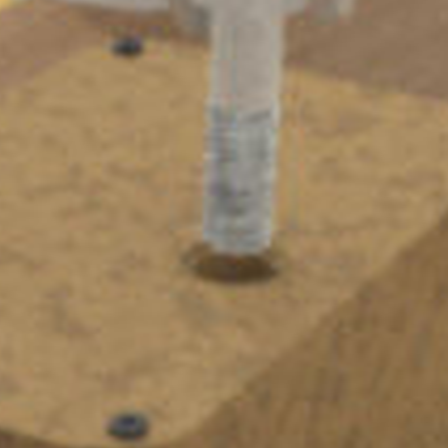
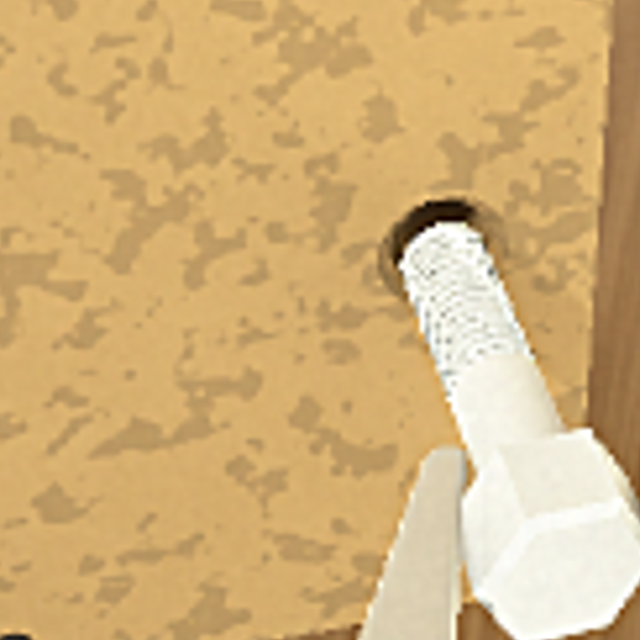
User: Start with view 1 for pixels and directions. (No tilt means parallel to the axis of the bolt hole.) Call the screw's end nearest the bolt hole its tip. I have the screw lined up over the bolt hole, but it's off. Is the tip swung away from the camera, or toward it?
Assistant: Away from the camera.
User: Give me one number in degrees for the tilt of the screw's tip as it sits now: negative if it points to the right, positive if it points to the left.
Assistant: +2°
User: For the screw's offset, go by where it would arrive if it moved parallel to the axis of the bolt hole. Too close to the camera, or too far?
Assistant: Too far.
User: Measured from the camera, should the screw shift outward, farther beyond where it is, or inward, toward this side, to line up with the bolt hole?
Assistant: Inward
